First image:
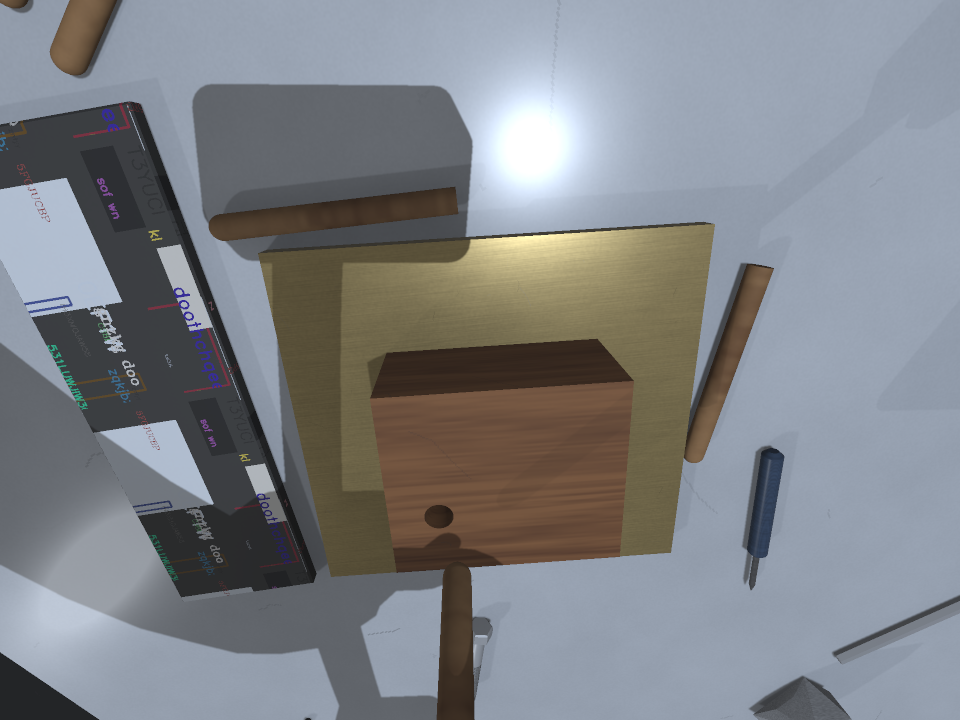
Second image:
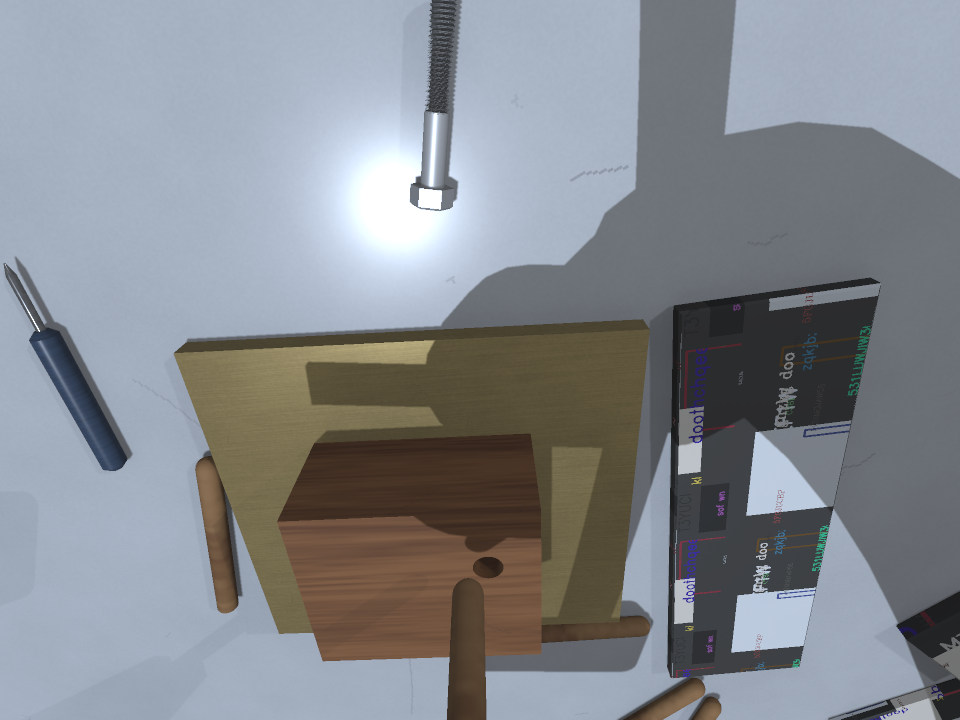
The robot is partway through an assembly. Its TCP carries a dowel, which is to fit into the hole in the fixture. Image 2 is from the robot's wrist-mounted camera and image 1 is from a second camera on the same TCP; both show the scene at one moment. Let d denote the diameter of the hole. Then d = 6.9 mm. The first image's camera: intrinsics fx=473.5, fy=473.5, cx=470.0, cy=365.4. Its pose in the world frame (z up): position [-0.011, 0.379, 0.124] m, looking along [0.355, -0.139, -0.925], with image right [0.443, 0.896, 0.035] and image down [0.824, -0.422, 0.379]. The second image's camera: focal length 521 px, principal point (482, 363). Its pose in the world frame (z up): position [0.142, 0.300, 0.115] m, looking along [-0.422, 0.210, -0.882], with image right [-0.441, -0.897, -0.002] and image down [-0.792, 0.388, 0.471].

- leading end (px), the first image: (457, 565)
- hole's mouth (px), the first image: (439, 516)
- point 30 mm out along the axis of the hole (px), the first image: (434, 630)
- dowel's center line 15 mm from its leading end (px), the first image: (456, 627)
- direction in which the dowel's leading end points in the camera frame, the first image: [-0.02, -0.43, 0.90]
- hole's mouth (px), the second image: (488, 567)
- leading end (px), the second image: (468, 582)
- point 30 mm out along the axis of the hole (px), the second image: (489, 708)
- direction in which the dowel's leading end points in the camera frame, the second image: [-0.02, -0.43, 0.90]
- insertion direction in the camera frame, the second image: [0.00, -0.47, 0.88]
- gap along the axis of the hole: 9.1 mm
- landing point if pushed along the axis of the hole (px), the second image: (469, 547)
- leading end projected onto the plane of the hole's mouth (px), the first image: (456, 537)
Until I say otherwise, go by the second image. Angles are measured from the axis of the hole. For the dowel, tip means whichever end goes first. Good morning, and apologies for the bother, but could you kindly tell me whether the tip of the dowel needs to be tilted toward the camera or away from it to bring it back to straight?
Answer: Toward
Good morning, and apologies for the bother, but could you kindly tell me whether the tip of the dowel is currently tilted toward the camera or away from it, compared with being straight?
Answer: Away
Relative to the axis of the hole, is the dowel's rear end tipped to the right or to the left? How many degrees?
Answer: 1° right
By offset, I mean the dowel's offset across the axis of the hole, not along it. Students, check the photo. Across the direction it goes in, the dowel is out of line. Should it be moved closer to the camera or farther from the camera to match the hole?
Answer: Farther
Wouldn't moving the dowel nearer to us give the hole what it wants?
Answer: No
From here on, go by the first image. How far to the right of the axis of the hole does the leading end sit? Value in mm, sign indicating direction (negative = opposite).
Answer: 4.4
